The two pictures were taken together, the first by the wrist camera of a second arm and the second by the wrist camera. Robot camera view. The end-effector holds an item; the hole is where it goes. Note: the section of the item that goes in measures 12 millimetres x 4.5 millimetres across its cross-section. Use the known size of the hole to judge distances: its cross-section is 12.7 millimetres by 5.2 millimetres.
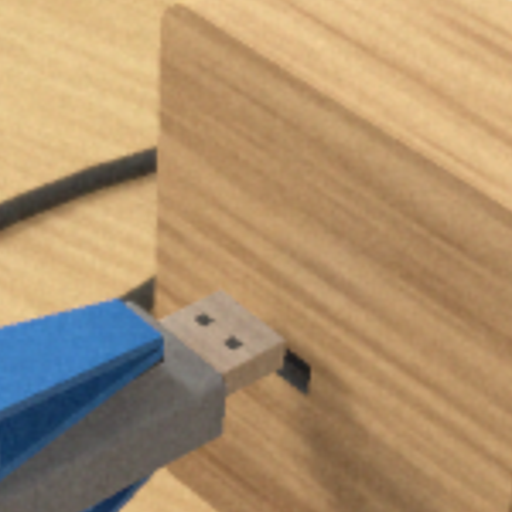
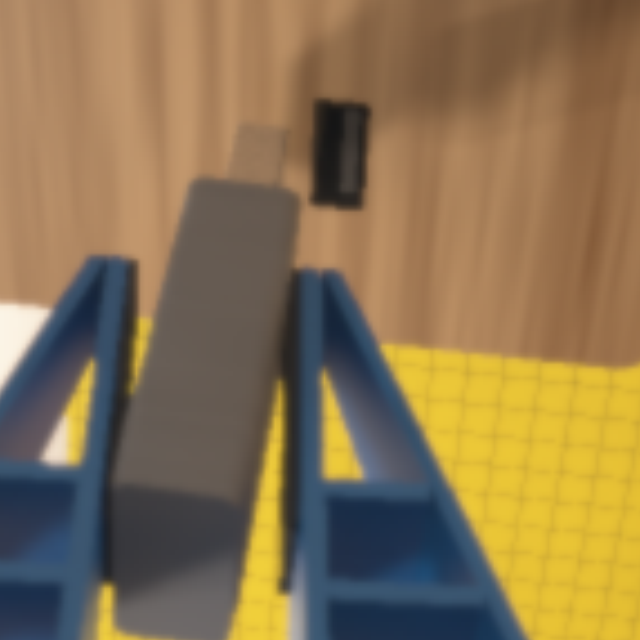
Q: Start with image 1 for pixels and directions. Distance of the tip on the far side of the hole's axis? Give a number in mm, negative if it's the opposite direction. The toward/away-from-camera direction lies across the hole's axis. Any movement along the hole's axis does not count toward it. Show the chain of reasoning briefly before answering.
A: Image 1: tip at [252, 327], hole at [275, 356]
Image 2: tip at [259, 175], hole at [339, 156]
Let g be the gap along the axis, d the offset away from image 1's camera, and s the offset downward in image 1
s ≈ -4.4 mm
In image 1 it looks 0.7 mm out along the axis: 0.84 g + 0.54 d = 0.7
In image 2 it looks -6.8 mm across the axis (right is positive): 0.81 d + 0.59 s = -6.8
Solving: g = 4.2 mm, d = -5.2 mm
Answer: -5.2
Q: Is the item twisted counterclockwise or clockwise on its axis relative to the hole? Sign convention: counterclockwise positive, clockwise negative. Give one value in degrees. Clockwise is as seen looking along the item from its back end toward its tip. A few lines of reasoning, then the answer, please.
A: Across its tip, its midline runs from [220, 301] to [285, 353]
Matched to the hole, that would run from [220, 303] to [286, 351]
So it's rolled about 3° clockwise
Answer: -3
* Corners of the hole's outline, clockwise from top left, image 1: [242, 315], [310, 365], [308, 397], [240, 347]
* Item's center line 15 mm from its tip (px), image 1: [157, 376]
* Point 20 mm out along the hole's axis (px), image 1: [150, 421]
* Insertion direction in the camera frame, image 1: [0.76, -0.39, 0.51]
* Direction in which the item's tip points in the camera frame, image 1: [0.76, -0.40, 0.51]
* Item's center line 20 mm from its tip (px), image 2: [226, 326]
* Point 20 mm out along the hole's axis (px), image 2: [313, 302]
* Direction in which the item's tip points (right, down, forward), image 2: [0.13, -0.71, 0.69]
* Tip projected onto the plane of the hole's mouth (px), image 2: [266, 147]
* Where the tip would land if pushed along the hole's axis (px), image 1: [278, 314]
